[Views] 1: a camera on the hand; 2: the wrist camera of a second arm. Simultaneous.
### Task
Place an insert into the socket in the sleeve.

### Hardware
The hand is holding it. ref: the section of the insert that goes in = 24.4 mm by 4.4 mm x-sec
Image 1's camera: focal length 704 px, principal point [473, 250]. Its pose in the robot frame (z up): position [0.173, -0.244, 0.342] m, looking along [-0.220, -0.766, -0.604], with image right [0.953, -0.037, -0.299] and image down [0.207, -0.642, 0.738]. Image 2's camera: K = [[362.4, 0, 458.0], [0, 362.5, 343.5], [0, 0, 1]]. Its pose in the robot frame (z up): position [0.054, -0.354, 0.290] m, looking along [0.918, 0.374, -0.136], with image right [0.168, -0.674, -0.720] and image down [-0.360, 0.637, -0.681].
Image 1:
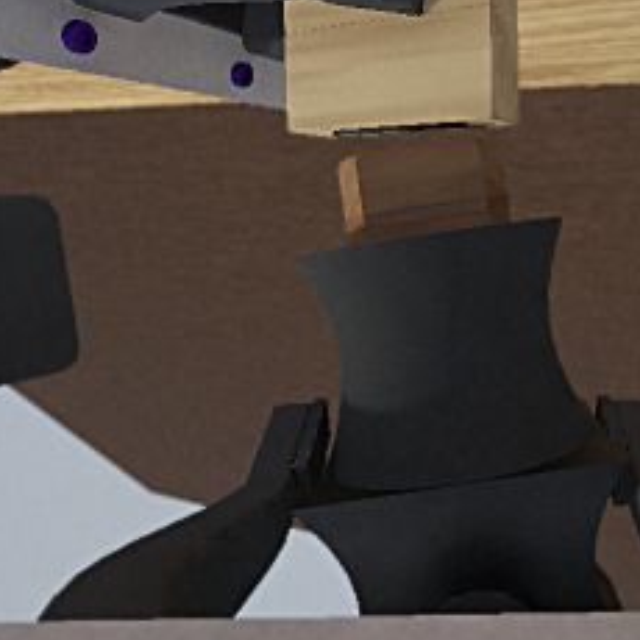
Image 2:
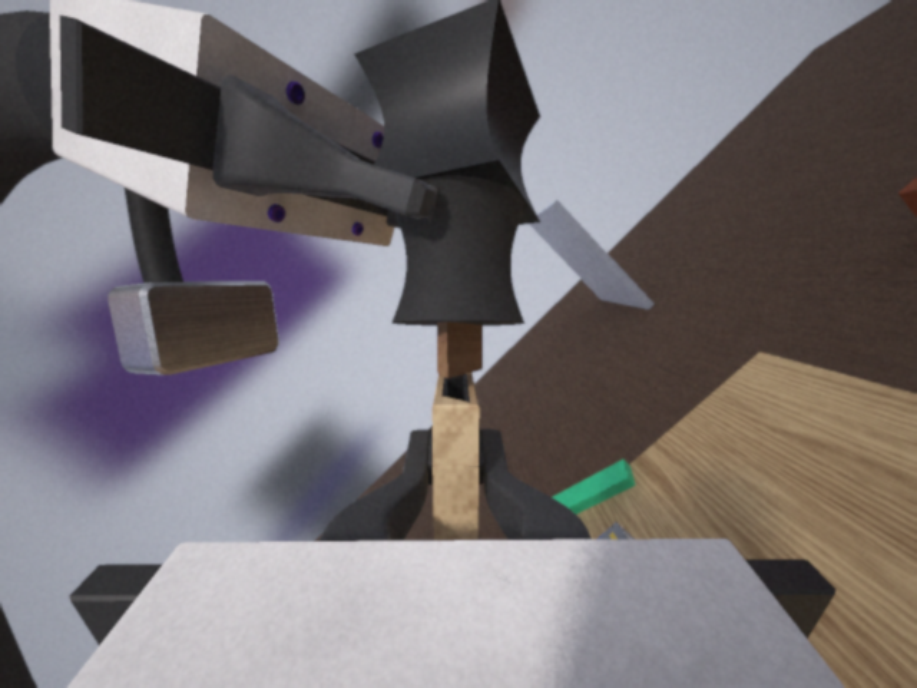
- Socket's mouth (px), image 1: [401, 128]
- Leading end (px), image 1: [416, 147]
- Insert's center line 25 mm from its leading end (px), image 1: [441, 317]
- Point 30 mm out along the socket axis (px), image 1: [405, 333]
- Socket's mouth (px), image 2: [455, 385]
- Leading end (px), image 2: [459, 373]
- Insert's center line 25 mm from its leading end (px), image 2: [459, 279]
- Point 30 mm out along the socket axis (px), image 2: [455, 269]
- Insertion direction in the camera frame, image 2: [0.00, 0.99, 0.16]
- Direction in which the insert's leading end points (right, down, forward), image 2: [0.00, 1.00, 0.01]
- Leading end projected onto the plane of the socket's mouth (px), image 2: [459, 383]
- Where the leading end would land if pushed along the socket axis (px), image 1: [415, 128]

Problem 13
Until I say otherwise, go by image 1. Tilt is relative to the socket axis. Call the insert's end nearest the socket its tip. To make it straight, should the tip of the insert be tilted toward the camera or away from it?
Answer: The tip should be tilted 4° toward the camera.

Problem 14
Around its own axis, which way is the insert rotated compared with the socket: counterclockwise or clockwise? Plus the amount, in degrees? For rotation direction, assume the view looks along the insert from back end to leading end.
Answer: 24° clockwise

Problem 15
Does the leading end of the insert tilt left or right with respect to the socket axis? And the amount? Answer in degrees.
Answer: 7° left

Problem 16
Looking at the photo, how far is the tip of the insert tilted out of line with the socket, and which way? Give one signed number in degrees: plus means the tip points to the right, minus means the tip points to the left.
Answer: -7°

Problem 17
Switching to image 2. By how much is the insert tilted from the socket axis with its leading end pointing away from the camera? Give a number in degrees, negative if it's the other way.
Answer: -8
